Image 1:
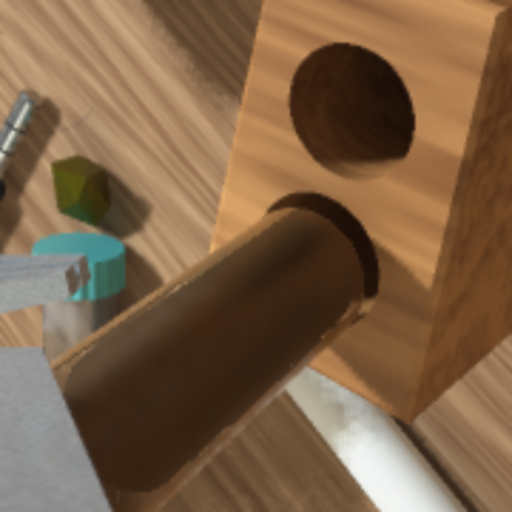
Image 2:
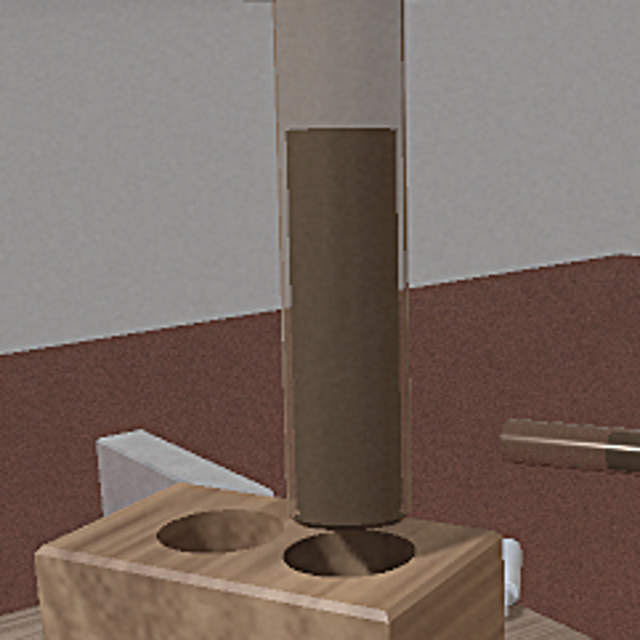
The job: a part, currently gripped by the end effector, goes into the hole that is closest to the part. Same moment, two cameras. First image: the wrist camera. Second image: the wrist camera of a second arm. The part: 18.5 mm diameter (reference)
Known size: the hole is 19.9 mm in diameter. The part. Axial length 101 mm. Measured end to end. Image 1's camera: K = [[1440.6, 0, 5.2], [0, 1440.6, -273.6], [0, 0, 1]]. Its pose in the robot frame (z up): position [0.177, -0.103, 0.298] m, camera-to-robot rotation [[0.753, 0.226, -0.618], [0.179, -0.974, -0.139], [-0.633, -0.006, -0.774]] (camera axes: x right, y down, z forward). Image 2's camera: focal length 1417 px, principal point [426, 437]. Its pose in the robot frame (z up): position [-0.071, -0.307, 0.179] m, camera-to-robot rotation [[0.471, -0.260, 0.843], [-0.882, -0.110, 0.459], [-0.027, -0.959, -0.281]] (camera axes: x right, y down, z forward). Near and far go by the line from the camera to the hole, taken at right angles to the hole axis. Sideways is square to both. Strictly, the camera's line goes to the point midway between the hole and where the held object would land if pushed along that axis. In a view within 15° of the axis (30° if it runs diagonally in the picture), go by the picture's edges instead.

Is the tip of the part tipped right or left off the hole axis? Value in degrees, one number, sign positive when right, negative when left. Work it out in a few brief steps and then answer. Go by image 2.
Tip at [349, 517]
50 mm back along its center line: [342, 174]
If it were straight, that would be at [334, 176]
The difference has a component of 8.2 px right
At about 7.1 px/mm, that's 8.2 / 7.1 = 1.2 mm
Its rear end leans asin(1.2 / 50) = 1° that way, so its tip points left
Final answer: -1
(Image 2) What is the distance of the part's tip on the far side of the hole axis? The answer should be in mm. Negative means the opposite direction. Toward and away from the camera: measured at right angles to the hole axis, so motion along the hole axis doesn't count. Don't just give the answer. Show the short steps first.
Image 2: tip at [349, 517], hole at [349, 552]
Image 1: tip at [305, 271], hole at [316, 259]
Let g be the gap along the axis, d the offset away from image 2's camera, and s the offset to the right in image 2
s ≈ 0.2 mm
In image 2 it looks 5.2 mm out along the axis: 0.93 g + 0.36 d = 5.2
In image 1 it looks 2.3 mm out along the axis: 0.54 g - 0.79 d + 0.28 s = 2.3
Solving: g = 5.3 mm, d = 0.8 mm
Final answer: 0.8
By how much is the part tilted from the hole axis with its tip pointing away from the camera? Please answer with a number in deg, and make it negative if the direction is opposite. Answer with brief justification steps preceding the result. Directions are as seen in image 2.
If it were straight, the part would be seen about 71° from end-on
It's seen about 77° from end-on
Its rear end leans 77 - 71 = 6° farther from the camera, so its tip points closer to the camera
Final answer: -6
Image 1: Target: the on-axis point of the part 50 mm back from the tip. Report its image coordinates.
[147, 398]
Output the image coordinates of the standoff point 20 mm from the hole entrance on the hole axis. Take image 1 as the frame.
[249, 300]
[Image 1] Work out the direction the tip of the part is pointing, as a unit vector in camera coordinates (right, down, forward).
[0.54, 0.02, 0.84]
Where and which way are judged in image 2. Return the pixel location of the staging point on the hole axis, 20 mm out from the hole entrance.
[343, 423]
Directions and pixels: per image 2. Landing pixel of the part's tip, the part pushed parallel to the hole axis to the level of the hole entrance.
[350, 550]
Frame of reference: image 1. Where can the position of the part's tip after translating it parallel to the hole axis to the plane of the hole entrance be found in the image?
[321, 260]
